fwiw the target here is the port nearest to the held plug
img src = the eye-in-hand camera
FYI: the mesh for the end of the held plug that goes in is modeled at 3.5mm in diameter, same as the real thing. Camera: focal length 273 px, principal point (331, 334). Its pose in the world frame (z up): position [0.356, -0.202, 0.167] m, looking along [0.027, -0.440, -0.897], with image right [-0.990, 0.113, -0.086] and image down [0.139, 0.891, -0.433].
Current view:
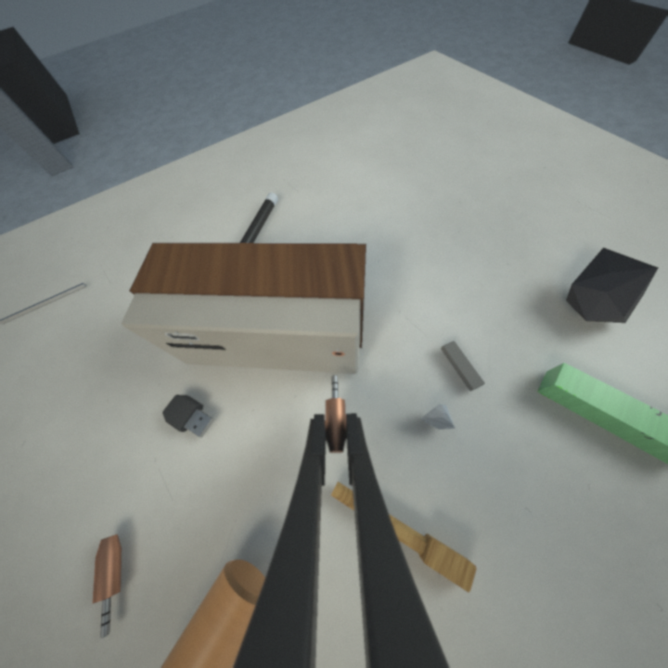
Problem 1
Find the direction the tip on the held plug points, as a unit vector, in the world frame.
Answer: [-0.09, -0.99, -0.09]
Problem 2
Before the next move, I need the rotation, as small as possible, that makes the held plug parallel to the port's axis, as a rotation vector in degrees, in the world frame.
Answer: [-5, 1, -6]
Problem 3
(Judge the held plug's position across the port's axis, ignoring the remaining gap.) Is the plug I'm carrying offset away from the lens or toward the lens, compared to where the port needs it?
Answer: It's offset away from the lens.
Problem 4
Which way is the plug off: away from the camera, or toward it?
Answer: away
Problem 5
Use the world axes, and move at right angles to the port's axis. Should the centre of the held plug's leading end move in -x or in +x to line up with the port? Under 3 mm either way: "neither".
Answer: neither
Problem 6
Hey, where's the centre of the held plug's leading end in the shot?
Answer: (334, 375)
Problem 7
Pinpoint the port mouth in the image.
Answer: (338, 353)
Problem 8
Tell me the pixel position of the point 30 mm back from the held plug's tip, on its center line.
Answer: (335, 433)
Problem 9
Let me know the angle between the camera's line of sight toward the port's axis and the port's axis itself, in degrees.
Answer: 69°
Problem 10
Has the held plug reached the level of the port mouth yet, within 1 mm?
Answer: no
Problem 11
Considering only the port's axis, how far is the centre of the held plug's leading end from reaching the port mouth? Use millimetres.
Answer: 8.0 mm
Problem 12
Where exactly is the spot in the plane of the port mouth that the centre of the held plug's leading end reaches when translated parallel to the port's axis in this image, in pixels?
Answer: (335, 361)
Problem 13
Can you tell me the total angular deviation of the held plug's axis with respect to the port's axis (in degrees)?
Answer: 8°
